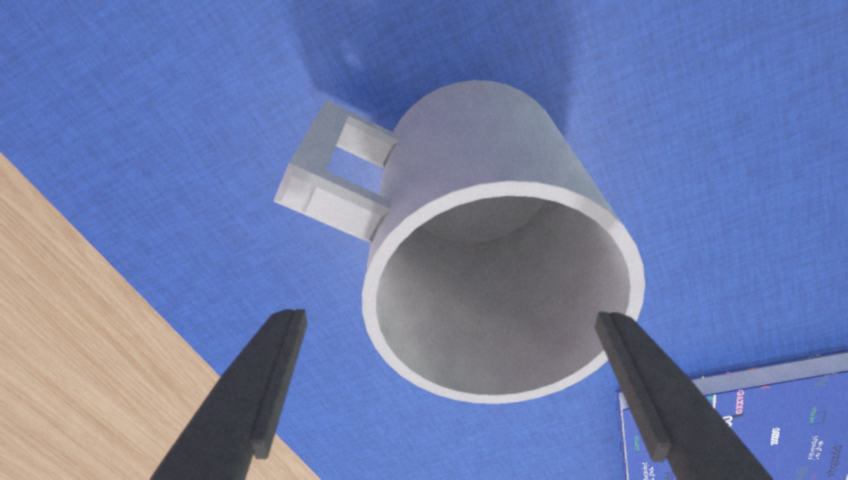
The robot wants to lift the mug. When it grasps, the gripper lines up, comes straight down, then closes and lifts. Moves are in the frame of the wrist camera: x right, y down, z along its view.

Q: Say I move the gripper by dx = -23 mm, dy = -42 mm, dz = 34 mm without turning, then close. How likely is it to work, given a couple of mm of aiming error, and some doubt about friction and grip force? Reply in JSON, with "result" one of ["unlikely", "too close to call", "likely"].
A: {"result": "too close to call"}
